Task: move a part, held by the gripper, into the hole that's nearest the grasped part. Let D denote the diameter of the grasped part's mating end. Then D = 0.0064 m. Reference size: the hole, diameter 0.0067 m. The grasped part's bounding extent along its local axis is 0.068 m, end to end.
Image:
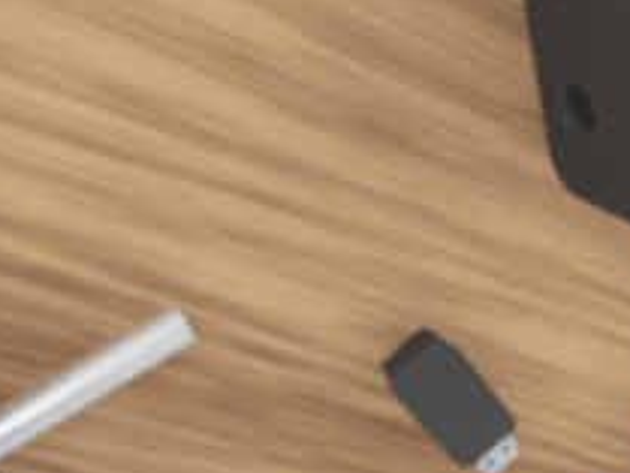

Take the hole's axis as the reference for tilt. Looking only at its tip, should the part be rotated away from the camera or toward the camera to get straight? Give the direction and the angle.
Away from the camera, 3°
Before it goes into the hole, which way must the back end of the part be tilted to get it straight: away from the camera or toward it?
The back end must be tilted 3° toward the camera.
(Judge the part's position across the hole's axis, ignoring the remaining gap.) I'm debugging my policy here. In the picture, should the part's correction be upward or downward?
Upward
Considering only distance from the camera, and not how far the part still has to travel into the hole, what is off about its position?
It is too far from the camera
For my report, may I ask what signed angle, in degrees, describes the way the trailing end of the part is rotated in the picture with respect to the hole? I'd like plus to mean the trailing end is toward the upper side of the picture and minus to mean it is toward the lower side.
-5°
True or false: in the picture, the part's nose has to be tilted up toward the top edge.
False
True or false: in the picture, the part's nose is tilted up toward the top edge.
True
